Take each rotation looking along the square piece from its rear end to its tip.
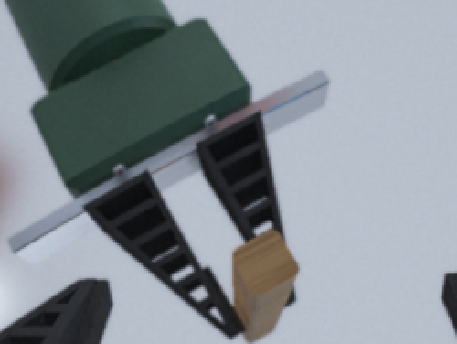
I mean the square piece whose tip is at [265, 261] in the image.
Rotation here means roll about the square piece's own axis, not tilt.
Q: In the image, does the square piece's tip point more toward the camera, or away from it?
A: Toward
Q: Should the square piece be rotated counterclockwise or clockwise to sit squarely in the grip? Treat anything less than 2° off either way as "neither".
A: neither
